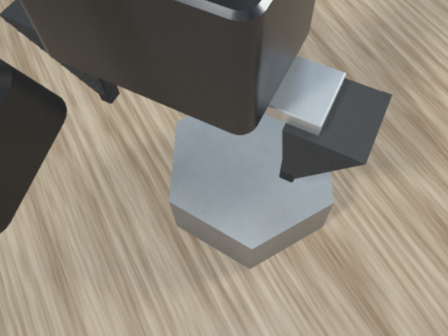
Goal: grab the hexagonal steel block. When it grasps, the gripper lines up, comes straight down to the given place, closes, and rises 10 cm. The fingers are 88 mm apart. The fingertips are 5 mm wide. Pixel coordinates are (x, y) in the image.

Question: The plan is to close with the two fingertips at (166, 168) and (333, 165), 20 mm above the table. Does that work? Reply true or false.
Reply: true
